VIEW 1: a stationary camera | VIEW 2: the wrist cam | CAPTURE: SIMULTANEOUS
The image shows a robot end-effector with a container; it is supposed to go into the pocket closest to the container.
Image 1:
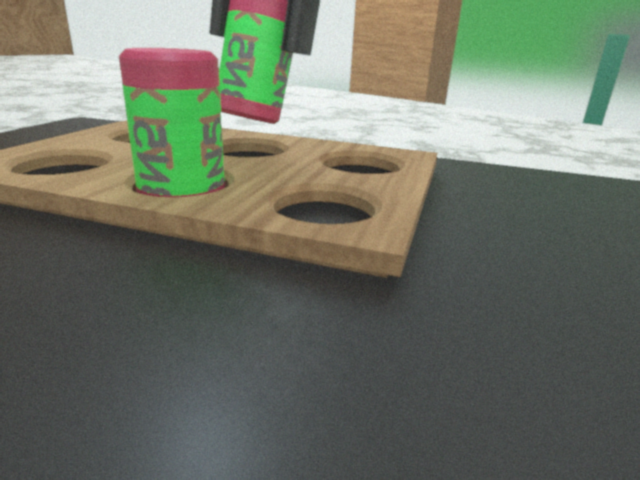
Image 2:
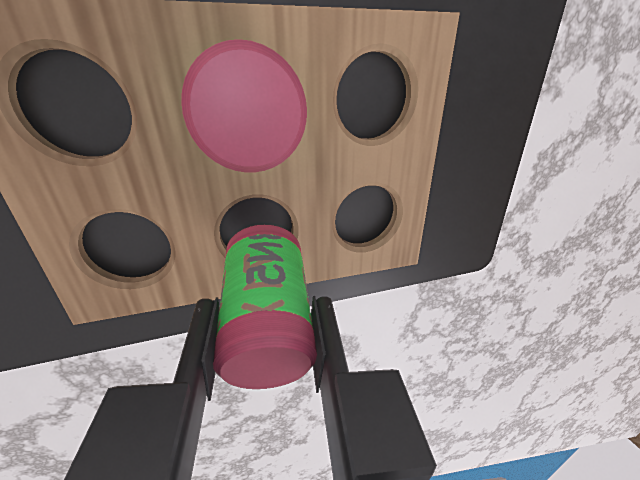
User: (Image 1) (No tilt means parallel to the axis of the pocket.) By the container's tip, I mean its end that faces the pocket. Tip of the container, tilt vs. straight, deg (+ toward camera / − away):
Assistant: 9.8°
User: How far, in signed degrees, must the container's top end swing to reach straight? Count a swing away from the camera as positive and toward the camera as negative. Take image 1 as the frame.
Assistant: -9.8°
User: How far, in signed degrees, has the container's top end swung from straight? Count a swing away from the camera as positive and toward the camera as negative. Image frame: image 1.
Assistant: +9.8°
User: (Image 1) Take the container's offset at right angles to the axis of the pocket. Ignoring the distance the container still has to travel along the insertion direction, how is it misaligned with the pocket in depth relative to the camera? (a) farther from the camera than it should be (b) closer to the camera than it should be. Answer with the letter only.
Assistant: a
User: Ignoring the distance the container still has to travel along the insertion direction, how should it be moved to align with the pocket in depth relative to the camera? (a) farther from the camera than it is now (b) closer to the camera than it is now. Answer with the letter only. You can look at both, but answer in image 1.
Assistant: b
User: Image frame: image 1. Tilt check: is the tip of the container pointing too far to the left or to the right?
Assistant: left
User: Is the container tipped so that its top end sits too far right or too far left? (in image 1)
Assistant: right
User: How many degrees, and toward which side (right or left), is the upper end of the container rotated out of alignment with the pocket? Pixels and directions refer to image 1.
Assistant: 12.0° to the right
